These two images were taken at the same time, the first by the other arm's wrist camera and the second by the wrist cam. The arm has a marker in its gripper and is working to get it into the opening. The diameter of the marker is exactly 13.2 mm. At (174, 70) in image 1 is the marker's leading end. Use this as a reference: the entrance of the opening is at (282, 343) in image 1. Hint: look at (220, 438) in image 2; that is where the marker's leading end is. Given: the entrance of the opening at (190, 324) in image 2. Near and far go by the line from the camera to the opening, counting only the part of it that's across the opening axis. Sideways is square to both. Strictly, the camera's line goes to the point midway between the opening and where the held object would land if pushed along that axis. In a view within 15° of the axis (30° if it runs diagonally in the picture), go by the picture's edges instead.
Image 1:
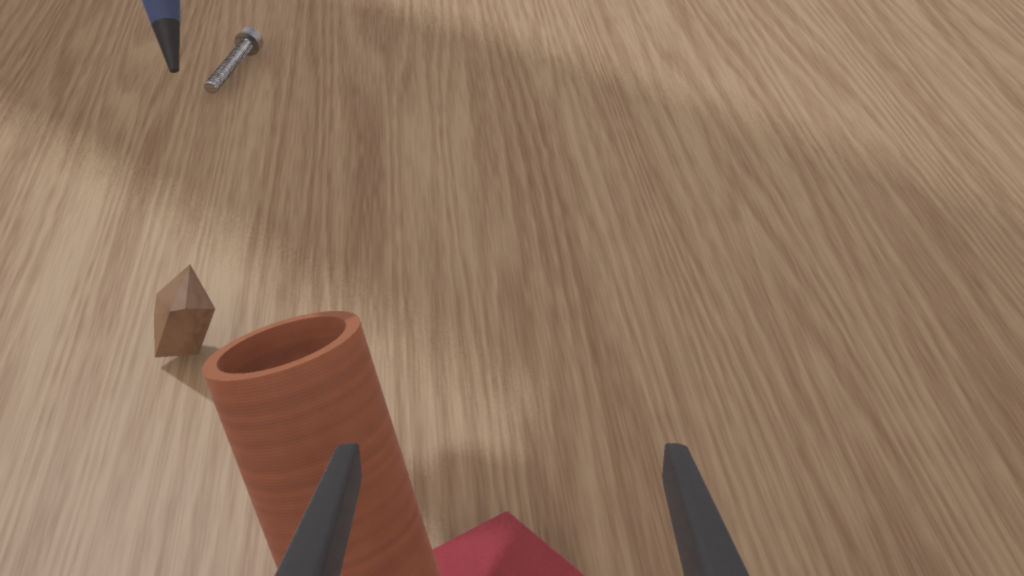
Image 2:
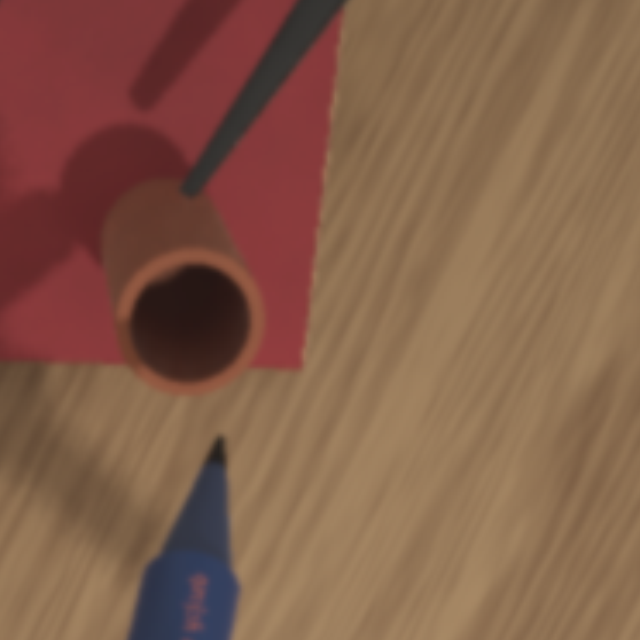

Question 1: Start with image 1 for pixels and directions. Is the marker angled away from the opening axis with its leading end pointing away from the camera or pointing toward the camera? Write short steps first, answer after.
If it were straight, the marker would be seen about 90° from end-on
It's seen about 115° from end-on
Its rear end leans 115 - 90 = 25° away from the camera, so its leading end points toward the camera
Answer: toward
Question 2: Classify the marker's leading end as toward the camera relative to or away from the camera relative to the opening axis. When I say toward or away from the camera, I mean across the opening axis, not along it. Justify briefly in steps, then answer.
Image 1: leading end at (174, 70), opening at (282, 343)
Image 2: leading end at (220, 438), opening at (190, 324)
Let g be the gap along the axis, d the offset away from image 1's camera, and s the offset to the right in image 1
s ≈ -1.7 mm
In image 1 it looks 41.7 mm out along the axis: 0.96 g + 0.29 d = 41.7
In image 2 it looks 16.6 mm out along the axis: 0.28 g + 0.82 d - 0.49 s = 16.6
Solving: g = 42.0 mm, d = 4.9 mm
Answer: away
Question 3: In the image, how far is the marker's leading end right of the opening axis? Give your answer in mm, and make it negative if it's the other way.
-1.7
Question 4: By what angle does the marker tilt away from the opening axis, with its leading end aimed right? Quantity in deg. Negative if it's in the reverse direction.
-8
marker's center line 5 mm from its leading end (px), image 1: (168, 38)
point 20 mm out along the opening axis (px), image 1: (239, 219)
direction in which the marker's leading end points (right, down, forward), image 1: [0.23, 0.96, -0.15]
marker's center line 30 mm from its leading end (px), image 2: (189, 592)
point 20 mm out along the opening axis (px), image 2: (201, 359)
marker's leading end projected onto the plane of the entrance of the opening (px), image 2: (193, 354)
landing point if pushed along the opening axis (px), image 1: (268, 338)
